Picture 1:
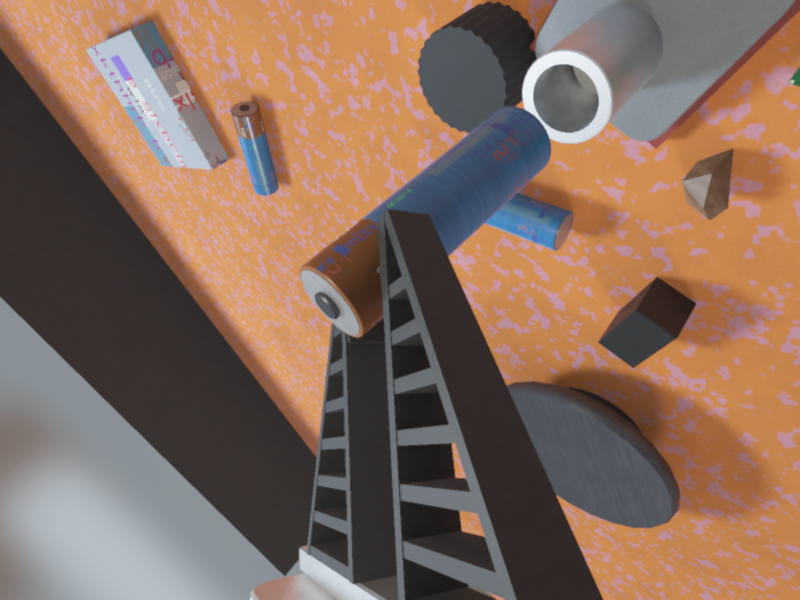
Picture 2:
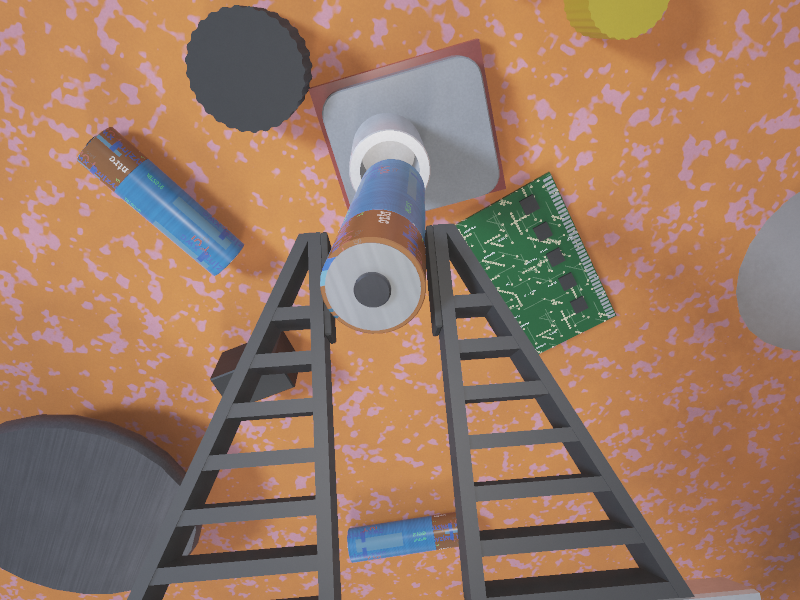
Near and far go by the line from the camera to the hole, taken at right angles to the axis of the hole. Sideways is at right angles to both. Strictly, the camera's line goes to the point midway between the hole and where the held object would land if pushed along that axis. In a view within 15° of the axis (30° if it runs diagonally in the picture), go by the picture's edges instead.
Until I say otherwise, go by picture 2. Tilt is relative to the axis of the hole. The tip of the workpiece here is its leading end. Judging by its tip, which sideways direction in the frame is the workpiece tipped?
Right
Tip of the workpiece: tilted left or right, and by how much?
Right by 5°
